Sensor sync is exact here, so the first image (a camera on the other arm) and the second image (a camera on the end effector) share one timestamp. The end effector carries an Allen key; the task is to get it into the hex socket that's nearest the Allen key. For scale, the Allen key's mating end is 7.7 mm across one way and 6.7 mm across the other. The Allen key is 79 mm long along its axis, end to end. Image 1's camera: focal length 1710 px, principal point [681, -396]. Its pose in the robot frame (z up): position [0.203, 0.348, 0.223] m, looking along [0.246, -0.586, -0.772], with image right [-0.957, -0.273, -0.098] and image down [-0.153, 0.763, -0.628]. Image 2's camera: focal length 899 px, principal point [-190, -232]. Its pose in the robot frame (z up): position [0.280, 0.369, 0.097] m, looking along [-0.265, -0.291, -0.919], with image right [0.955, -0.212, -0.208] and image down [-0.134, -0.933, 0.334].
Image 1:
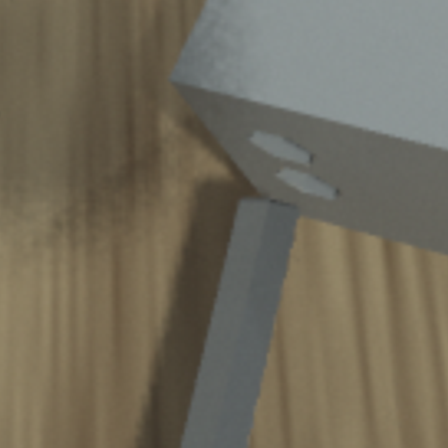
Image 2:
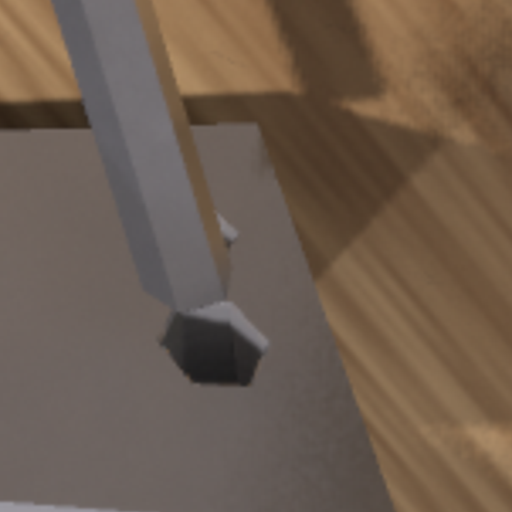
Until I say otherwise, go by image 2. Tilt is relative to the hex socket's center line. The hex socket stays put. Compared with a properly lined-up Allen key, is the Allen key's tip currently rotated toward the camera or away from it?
The tip is rotated 7° toward the camera.

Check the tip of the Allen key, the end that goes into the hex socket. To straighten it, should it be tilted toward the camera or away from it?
Away from it

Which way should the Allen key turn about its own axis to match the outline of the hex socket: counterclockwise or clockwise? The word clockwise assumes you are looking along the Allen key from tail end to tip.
clockwise

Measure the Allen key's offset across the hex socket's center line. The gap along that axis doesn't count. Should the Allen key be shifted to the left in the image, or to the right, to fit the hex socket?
It should be shifted to the right.

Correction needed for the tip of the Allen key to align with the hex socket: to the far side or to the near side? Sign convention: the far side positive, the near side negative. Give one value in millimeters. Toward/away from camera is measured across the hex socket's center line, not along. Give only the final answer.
0

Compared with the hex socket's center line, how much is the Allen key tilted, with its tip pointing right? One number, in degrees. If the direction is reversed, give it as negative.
9

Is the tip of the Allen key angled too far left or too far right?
Too far right

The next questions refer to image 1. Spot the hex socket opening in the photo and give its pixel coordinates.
[282, 148]

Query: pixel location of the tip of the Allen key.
[270, 203]

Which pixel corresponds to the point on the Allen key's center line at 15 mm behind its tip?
[238, 345]

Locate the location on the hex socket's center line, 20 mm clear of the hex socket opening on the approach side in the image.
[207, 321]

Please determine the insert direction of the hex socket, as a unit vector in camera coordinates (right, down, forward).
[0.27, -0.76, 0.59]

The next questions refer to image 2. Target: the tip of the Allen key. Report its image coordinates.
[188, 282]

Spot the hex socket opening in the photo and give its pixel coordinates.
[212, 341]

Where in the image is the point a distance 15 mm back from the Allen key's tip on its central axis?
[140, 126]

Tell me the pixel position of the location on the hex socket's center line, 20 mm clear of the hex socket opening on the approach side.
[191, 154]

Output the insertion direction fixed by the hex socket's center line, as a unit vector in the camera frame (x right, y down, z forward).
[0.21, 0.93, 0.29]

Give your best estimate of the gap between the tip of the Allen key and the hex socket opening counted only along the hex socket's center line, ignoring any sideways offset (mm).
6 mm

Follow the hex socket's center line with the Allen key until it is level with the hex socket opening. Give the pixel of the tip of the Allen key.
[195, 338]

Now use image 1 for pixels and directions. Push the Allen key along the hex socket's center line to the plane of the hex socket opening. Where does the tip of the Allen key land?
[293, 151]

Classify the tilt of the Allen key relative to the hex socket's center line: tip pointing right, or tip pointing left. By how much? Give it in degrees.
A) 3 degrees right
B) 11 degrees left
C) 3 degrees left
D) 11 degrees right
B

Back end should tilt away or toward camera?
toward

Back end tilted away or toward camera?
away
